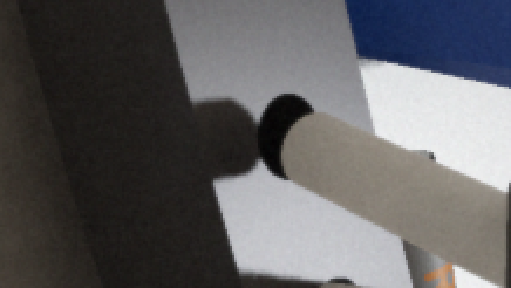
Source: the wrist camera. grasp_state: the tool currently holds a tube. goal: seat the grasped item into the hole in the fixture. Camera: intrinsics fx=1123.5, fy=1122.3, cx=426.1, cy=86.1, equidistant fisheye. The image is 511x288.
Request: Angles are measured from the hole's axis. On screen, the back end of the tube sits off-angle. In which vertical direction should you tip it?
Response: Up

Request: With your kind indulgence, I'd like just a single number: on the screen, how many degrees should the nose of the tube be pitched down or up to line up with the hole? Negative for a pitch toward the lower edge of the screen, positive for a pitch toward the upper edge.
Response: -17°

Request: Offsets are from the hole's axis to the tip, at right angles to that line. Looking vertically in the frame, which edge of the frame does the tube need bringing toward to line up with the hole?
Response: The top edge

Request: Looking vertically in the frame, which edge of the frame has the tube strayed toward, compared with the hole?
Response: The bottom edge

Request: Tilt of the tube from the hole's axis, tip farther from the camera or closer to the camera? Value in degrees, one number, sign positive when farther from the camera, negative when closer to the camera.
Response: 2

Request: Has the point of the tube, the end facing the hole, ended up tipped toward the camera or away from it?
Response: Away from it

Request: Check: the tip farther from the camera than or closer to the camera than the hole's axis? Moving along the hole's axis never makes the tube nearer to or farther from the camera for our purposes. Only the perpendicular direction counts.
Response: closer

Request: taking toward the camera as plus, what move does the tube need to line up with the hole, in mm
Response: -4 mm
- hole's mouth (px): [289, 136]
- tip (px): [308, 147]
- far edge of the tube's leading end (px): [333, 147]
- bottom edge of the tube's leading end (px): [301, 179]
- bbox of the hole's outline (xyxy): [257, 93, 320, 180]
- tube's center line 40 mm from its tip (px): [496, 236]
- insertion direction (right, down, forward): [-0.77, 0.02, 0.64]
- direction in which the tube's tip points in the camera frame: [-0.71, -0.27, 0.65]
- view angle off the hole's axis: 43°
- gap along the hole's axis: 8 mm
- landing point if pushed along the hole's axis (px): [272, 146]
